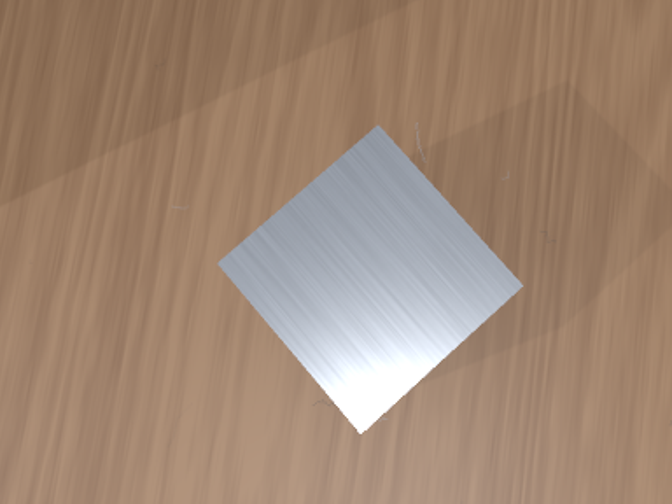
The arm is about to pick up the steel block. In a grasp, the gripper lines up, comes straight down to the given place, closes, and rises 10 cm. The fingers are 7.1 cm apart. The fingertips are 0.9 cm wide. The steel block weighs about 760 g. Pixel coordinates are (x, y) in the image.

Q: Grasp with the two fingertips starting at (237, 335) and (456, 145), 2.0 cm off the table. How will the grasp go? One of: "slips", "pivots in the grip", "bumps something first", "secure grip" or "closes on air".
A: secure grip
